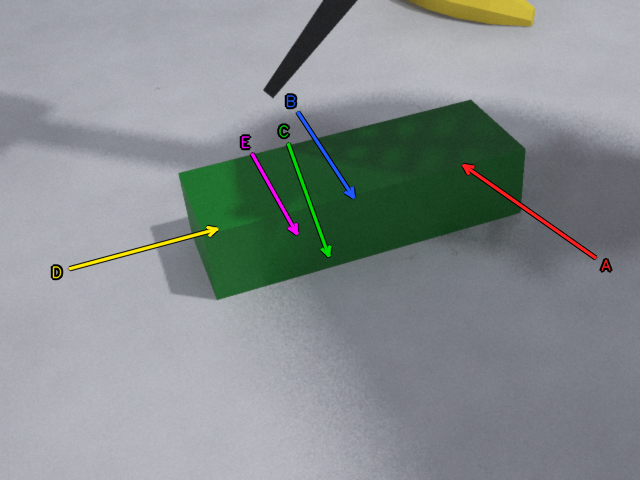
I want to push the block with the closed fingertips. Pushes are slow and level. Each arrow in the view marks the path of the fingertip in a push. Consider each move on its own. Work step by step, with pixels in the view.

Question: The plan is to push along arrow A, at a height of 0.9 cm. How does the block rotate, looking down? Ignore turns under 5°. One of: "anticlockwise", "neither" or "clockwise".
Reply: Center of mass: (352, 193)
Path: (595, 257) to (464, 165)
Looking along the push, its line passes 4.6 cm right of the center of mass.
Pushing on the right turns it counterclockwise.
Answer: anticlockwise

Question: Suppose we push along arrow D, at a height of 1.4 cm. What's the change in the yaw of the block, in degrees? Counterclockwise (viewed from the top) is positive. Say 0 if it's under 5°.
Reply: Center of mass: (352, 193)
Path: (70, 268) to (216, 229)
The line of the push goes through the center of mass.
That leaves almost no lever to turn it.
Answer: 0
